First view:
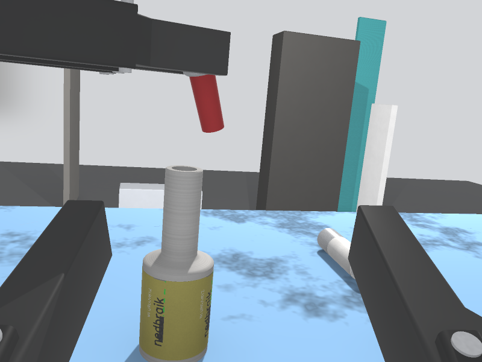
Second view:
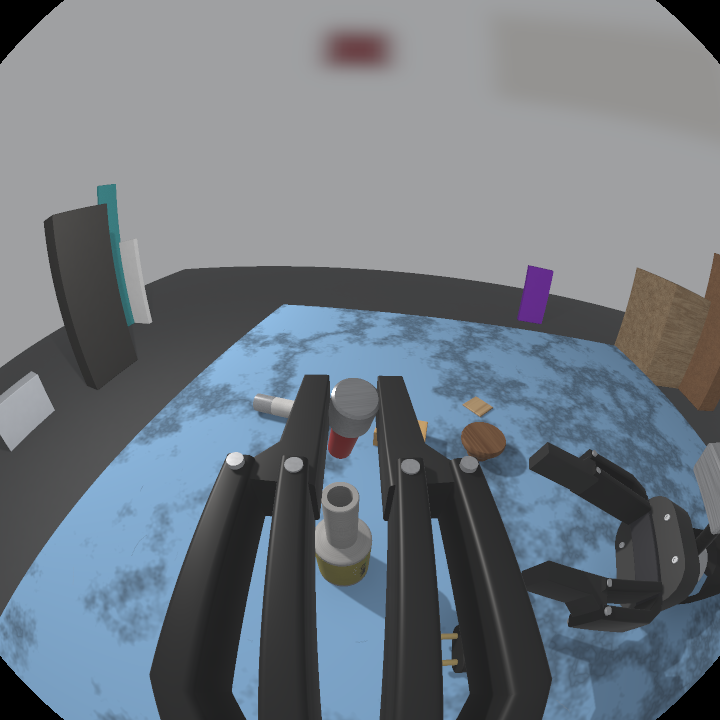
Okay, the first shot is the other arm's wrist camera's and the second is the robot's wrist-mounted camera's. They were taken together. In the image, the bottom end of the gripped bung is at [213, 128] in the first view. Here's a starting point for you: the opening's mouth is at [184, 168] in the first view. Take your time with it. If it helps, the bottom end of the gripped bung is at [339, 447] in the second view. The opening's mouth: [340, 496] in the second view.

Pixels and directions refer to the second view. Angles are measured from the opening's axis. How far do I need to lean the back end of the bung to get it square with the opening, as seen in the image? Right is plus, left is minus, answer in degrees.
-8°
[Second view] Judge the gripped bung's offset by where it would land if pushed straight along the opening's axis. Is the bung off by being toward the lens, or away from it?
Away from the lens, 14 mm.
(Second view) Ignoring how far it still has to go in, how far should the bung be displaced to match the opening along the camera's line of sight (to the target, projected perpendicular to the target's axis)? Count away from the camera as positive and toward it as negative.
-14 mm
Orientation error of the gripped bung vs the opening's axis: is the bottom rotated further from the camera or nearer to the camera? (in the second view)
Further
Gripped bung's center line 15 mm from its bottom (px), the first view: [207, 99]
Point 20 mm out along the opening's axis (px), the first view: [186, 127]
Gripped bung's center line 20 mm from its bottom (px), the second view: [346, 428]
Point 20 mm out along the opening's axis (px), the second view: [339, 471]
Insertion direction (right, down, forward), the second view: [-0.03, 0.87, 0.49]
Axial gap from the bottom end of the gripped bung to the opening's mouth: 21 mm
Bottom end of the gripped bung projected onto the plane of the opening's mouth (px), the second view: [340, 474]
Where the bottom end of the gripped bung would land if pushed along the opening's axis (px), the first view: [210, 168]
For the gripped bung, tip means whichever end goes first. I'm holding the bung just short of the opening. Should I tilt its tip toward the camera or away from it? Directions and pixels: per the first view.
Toward the camera.
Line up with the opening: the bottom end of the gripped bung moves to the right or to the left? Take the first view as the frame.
Left
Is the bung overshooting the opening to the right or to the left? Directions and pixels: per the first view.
right
